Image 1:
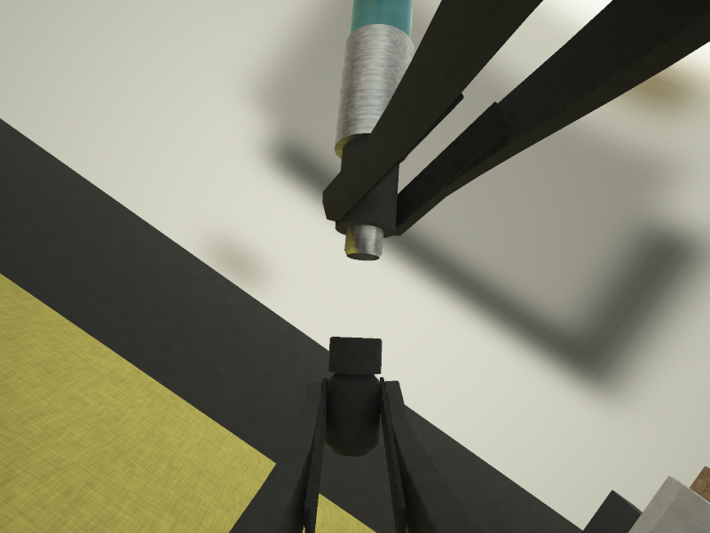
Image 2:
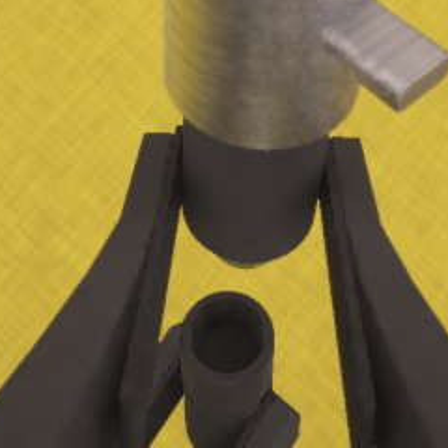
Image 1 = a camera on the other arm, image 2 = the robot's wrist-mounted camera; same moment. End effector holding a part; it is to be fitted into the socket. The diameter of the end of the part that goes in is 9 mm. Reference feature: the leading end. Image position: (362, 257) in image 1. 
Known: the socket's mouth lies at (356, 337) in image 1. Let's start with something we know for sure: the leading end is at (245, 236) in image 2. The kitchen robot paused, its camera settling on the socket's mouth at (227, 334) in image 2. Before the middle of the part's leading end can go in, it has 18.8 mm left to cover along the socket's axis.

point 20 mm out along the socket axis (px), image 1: (359, 250)
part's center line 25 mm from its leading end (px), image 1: (370, 159)
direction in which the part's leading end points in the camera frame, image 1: [-0.08, 0.98, -0.20]
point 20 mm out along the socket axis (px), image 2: (226, 239)
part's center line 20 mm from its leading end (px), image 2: (256, 117)
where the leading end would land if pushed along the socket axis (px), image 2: (244, 326)
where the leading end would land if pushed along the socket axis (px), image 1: (359, 337)
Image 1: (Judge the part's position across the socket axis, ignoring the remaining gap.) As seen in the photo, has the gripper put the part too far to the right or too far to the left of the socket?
It has put it too far to the right.
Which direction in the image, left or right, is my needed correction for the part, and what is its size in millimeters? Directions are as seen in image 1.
Left, 0.9 mm
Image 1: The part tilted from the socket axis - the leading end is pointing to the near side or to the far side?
near side
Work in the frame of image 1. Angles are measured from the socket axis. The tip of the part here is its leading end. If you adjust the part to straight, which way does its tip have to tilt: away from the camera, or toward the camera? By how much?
Away from the camera, 2 degrees
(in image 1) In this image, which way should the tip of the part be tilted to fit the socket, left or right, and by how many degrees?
Right, 2 degrees
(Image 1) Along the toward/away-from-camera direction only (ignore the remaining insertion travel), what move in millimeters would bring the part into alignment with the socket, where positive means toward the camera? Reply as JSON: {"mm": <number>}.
{"mm": 2.1}
